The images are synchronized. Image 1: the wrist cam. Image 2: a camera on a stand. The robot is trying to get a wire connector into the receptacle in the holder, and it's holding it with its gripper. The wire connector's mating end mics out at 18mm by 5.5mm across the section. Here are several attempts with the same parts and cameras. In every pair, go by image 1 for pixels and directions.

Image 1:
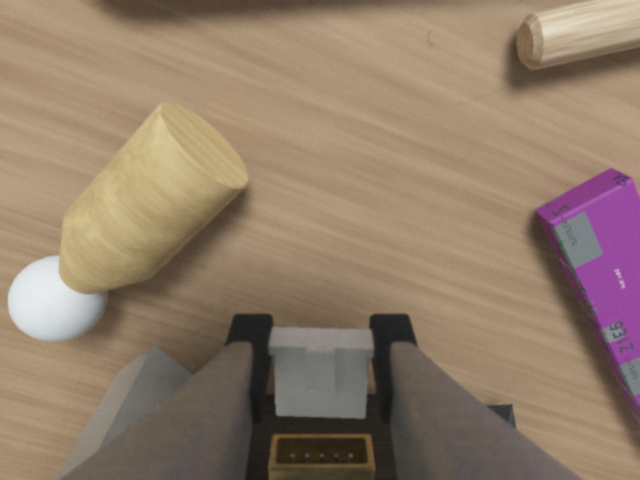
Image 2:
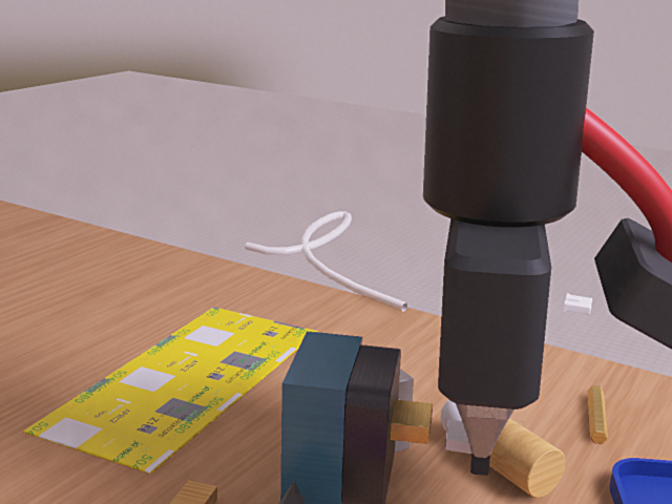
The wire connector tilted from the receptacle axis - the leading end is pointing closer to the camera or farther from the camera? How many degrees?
Closer, 2.5°
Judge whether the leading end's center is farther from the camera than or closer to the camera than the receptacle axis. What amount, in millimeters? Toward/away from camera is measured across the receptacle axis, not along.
Farther, 4.4 mm
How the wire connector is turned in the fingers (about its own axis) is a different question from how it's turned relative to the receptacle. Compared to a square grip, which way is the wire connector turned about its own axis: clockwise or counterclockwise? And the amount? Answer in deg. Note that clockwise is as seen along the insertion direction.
Clockwise, 2.3°
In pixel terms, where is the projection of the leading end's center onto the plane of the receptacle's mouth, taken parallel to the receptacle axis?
(321, 432)
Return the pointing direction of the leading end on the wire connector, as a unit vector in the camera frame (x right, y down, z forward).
[0.00, 0.92, 0.39]
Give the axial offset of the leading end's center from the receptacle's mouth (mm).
7.1 mm

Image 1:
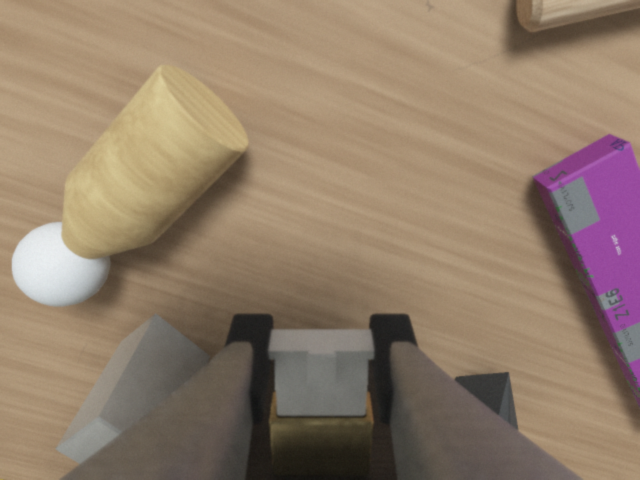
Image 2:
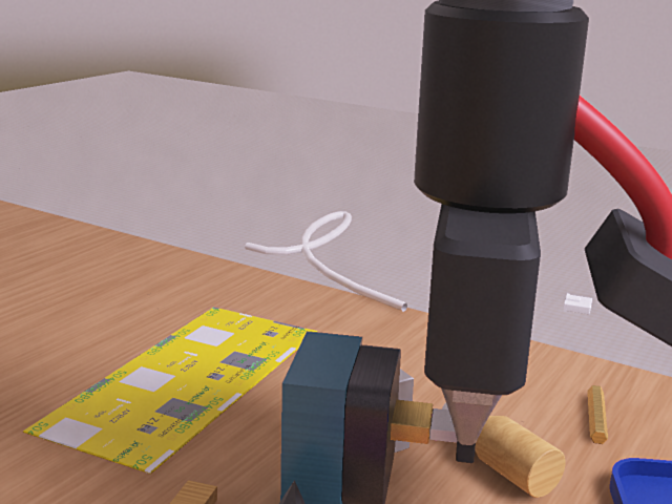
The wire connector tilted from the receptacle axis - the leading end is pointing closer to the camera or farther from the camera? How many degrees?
0.0°
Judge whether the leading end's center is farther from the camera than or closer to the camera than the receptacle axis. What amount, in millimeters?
0.0 mm
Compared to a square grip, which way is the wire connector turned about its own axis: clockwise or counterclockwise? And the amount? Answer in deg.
0.0°
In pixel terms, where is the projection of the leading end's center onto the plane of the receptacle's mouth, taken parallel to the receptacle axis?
(321, 405)
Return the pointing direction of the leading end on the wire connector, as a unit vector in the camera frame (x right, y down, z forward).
[0.00, 0.89, 0.45]
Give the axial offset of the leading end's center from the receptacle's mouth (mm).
0.2 mm

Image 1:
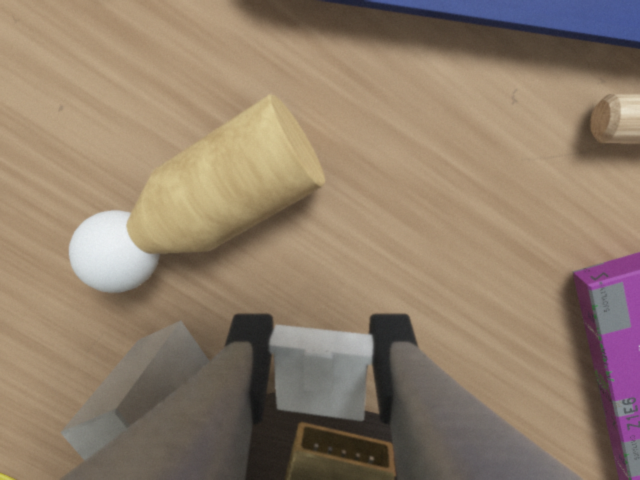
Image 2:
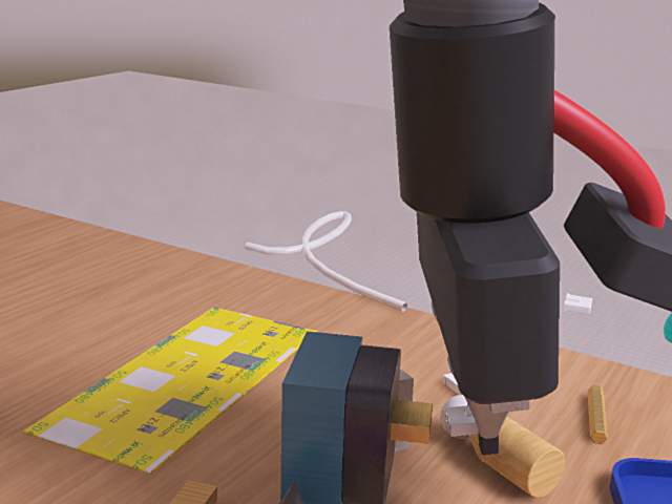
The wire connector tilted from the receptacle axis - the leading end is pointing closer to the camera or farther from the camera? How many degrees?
Farther, 9.2°
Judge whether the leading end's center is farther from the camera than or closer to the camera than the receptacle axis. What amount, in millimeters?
Farther, 1.2 mm
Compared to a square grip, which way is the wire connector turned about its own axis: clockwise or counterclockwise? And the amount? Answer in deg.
Clockwise, 9.4°
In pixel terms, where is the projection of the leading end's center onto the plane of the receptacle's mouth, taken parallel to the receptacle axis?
(314, 430)
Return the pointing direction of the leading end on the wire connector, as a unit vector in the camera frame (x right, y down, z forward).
[0.00, 0.89, 0.45]
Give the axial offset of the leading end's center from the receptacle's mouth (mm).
7.0 mm

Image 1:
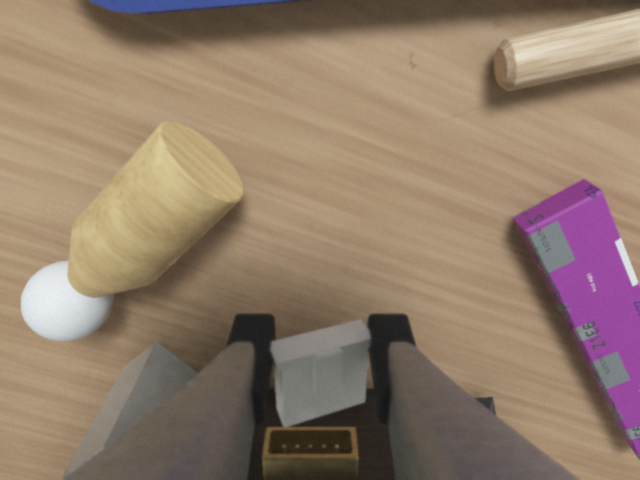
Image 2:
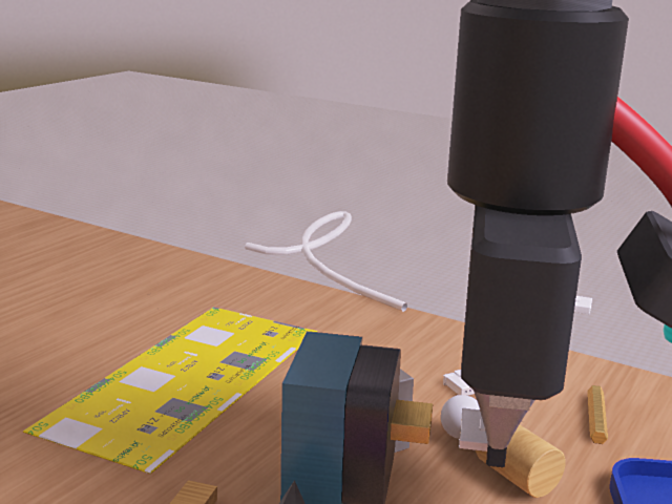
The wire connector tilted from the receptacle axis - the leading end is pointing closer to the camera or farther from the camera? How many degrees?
0.0°
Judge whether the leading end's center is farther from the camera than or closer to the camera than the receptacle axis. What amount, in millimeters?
Closer, 1.1 mm
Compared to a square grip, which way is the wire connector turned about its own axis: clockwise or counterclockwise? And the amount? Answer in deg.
Counterclockwise, 20.9°
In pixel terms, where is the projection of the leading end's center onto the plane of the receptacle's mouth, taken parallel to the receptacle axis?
(321, 446)
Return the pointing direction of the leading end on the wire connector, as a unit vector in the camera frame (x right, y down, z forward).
[0.00, 0.89, 0.46]
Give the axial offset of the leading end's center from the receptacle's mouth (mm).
12.8 mm
